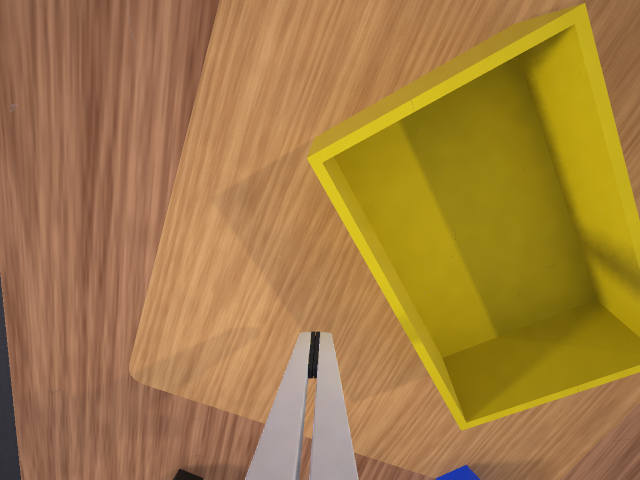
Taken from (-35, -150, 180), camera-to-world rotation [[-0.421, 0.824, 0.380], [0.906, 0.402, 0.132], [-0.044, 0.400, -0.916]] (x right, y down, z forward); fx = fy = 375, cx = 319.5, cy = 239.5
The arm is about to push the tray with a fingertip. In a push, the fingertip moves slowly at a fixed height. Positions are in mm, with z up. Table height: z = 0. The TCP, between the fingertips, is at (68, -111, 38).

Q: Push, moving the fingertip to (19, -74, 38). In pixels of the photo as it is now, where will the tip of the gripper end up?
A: (443, 284)

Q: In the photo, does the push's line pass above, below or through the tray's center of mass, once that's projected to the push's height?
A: Through it

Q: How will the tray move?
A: It slides along with almost no turn.
